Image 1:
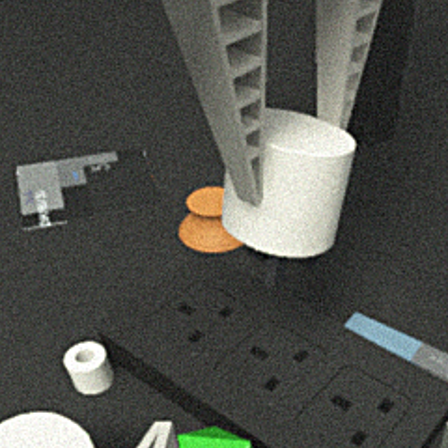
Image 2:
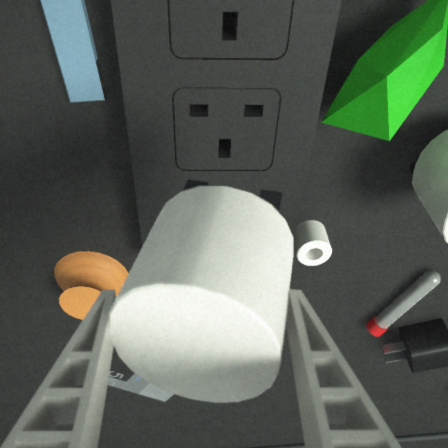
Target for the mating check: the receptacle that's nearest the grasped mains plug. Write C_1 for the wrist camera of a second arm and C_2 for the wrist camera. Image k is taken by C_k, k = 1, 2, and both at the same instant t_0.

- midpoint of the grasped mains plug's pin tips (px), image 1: [272, 265]
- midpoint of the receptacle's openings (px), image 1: [271, 360]
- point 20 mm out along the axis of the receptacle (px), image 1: [270, 330]
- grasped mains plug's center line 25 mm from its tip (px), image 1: [282, 205]
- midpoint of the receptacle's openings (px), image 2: [225, 132]
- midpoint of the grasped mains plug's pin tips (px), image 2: [232, 215]
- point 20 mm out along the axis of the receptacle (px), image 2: [227, 157]
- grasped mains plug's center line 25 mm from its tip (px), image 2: [216, 270]
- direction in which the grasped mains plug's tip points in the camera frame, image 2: [0.22, -0.66, 0.72]
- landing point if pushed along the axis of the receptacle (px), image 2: [225, 127]
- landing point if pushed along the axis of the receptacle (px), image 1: [275, 362]
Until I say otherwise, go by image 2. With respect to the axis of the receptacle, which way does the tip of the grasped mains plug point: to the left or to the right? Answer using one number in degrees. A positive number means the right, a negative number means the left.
13
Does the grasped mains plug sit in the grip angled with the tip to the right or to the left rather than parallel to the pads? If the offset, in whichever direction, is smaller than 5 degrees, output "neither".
right
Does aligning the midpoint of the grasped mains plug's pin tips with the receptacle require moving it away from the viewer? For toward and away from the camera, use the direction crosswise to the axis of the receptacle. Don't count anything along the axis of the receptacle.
yes
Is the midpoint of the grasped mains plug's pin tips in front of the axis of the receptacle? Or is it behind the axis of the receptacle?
in front
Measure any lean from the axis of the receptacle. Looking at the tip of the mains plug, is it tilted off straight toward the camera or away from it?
Away
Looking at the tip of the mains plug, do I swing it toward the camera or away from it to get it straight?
Toward
